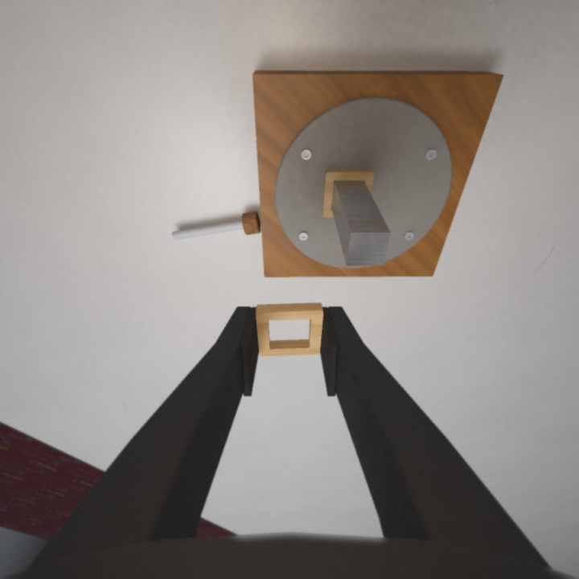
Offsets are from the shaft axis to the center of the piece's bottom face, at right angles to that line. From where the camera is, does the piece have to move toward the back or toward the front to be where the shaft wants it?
front

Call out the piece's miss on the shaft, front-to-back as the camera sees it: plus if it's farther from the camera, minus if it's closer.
+14.2 mm

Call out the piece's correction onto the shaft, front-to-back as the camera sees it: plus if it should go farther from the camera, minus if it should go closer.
-14.2 mm

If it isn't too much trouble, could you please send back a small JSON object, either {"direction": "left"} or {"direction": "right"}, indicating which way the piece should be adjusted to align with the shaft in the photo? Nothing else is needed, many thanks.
{"direction": "right"}

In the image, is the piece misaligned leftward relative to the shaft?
Yes
